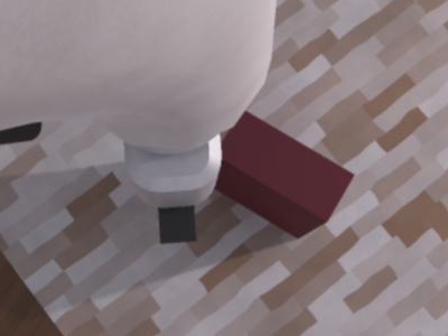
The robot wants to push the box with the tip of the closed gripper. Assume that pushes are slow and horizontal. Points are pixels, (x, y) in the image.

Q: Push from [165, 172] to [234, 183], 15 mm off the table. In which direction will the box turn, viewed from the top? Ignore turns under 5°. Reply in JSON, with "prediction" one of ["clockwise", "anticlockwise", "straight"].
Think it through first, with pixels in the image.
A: In the image, it goes mostly right.
The center of mass is at [272, 180]. Projected to the push's height, it's at [266, 189].
The push's line passes through the center of mass.
Pushing right, through the center of mass, slides it with almost no turn.
Answer: {"prediction": "straight"}
